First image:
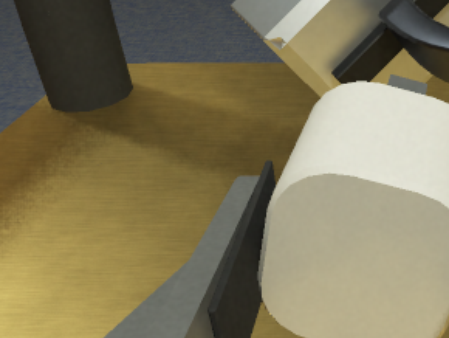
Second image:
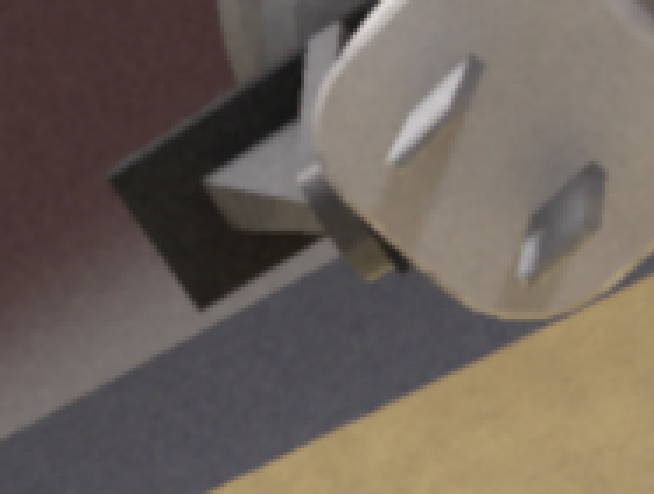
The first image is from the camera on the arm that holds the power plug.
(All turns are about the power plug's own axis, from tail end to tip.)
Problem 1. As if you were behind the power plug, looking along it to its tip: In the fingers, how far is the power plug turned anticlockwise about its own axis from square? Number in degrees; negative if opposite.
-14.0

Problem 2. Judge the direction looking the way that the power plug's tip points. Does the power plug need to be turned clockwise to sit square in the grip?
no

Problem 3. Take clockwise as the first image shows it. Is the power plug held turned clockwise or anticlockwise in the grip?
clockwise

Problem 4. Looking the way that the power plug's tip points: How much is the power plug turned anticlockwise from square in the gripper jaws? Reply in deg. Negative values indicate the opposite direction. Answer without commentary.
-14.0

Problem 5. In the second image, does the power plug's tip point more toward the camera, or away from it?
toward
